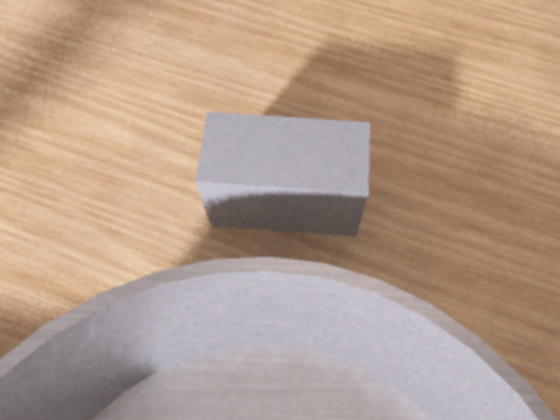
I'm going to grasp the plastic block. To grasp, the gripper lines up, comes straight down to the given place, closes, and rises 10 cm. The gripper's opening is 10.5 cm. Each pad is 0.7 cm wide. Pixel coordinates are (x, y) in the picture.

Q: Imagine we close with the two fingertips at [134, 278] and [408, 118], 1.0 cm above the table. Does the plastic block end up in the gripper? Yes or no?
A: Yes
